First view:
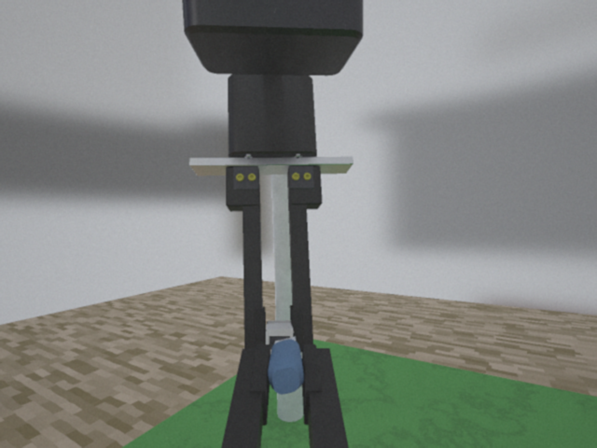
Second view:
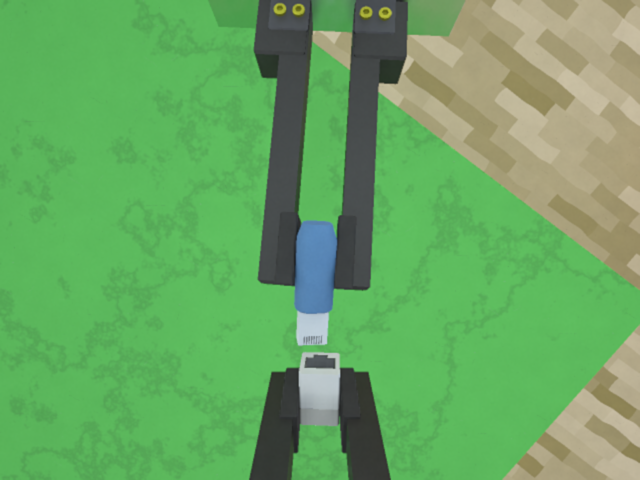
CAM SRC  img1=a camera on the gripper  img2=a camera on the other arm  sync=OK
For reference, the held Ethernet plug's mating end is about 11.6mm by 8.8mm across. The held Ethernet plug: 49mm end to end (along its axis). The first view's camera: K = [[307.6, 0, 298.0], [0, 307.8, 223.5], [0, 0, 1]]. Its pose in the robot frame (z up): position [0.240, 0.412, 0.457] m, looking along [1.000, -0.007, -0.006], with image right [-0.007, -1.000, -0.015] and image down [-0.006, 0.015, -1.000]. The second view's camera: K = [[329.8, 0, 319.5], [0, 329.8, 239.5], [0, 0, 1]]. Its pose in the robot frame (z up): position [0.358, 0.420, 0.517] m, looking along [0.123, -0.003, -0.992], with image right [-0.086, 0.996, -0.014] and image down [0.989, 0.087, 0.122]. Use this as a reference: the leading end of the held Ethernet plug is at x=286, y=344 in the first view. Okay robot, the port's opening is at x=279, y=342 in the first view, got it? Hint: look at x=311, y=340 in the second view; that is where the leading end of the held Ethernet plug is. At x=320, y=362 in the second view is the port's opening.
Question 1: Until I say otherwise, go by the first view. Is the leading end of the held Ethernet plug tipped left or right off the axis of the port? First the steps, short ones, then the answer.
Leading end at x=286, y=344
30 mm back along its center line: x=286, y=363
If it were straight, that would be at x=289, y=363
The difference has a component of 3.2 px left
At about 2.11 px/mm, that's 3.2 / 2.11 = 1.5 mm
Its back end leans asin(1.5 / 30) = 3° that way, so its leading end points right
Answer: right
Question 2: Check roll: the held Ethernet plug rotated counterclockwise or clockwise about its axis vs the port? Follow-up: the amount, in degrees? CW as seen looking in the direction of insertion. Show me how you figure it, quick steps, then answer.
Across its leading end, its midline runs from x=276, y=346 to x=296, y=342
Matched to the port, that would run from x=276, y=344 to x=296, y=344
So it's rolled about 13° counterclockwise
Answer: counterclockwise, 13 degrees
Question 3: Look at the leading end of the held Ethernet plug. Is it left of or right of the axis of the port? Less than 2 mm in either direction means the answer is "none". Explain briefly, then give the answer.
Leading end at x=286, y=344, port at x=279, y=342
Gap along the axis ≈ 11.3 mm
Pushed straight in, it lands at x=285, y=338
Its miss has a component of 6.3 px right
Scale that way ≈ 1.65 px/mm
Offset = 6.3 / 1.65 = 3.8 mm
Answer: right
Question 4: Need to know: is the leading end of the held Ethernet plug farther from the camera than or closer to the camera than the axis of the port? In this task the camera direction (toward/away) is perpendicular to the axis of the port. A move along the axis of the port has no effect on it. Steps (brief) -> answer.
The first view: leading end at x=286, y=344, port at x=279, y=342
The second view: leading end at x=311, y=340, port at x=320, y=362
Let g be the gap along the axis, d the offset away from the first view's camera, and s the offset to the right in the first view
s ≈ 3.8 mm
In the first view it looks 1.5 mm out along the axis: 0.28 g + 0.96 d - 0.03 s = 1.5
In the second view it looks 8.4 mm out along the axis: 0.84 g + 0.54 d - 0.05 s = 8.4
Solving: g = 11.3 mm, d = -1.6 mm
Answer: closer
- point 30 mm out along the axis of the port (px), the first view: x=280, y=359
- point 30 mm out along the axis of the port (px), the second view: x=320, y=296
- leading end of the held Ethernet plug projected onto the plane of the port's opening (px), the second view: x=311, y=365
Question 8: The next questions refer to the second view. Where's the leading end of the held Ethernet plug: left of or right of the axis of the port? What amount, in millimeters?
left, 3.7 mm
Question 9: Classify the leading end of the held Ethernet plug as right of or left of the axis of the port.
left
